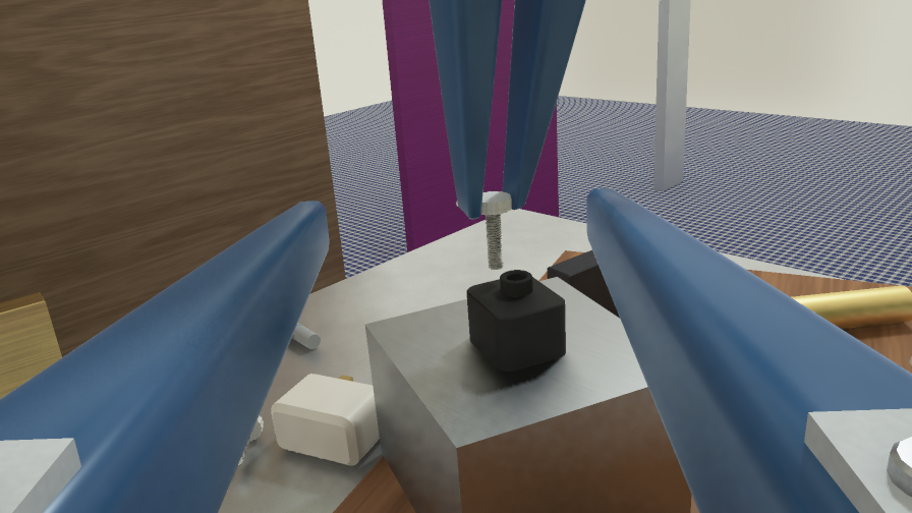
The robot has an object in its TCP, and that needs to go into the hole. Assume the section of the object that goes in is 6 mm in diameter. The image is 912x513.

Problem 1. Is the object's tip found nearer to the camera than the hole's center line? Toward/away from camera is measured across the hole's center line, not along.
No
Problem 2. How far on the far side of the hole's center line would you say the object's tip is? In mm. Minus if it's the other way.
9.1
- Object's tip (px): [495, 267]
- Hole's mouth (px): [516, 275]
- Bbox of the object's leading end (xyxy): [488, 264, 503, 269]
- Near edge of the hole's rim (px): [516, 279]
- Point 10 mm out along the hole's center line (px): [514, 251]
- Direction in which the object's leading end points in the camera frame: [0.07, 0.93, 0.37]
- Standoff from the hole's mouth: 0.1 mm
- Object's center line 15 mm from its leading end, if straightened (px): [493, 230]
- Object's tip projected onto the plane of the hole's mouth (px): [495, 267]
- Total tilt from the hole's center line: 0 deg
